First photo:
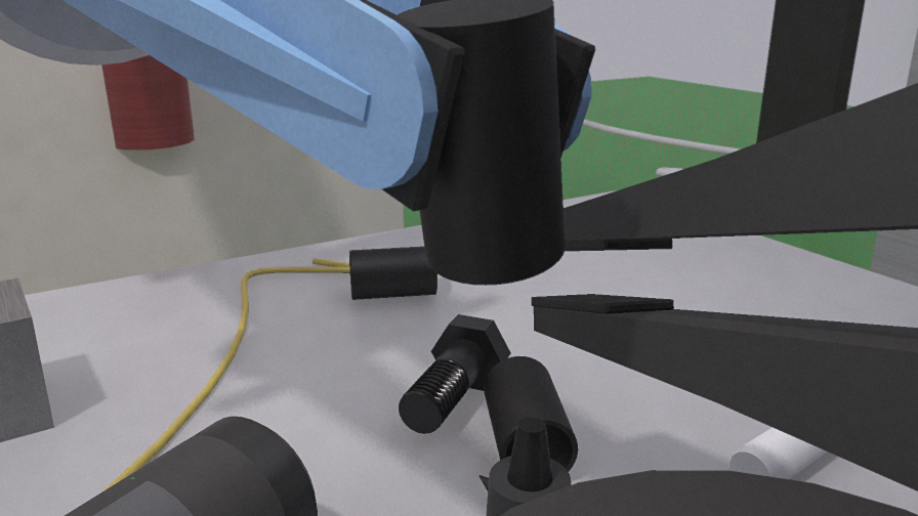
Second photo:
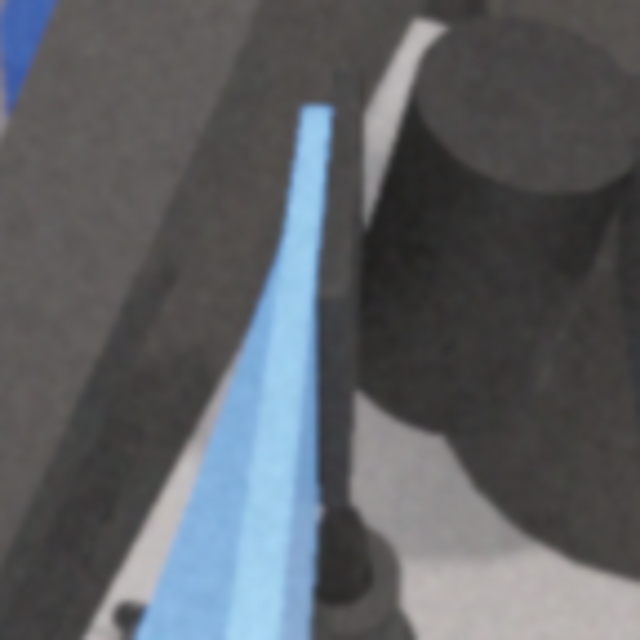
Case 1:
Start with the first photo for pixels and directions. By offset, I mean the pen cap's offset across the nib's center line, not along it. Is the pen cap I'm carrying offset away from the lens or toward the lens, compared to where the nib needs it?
It's offset toward the lens.

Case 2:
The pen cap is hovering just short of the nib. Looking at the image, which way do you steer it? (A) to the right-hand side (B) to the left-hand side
A

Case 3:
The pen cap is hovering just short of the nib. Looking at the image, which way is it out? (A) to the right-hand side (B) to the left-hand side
B

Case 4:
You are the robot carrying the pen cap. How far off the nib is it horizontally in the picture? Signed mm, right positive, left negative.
-5.7 mm

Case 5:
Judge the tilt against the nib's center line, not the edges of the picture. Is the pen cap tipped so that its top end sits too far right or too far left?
left

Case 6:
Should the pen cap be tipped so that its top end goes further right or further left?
right

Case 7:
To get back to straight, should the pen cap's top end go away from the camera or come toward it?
Away

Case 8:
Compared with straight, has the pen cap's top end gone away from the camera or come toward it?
Toward

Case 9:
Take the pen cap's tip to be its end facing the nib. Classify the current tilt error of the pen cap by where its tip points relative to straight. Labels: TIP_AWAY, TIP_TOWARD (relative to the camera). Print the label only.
TIP_AWAY
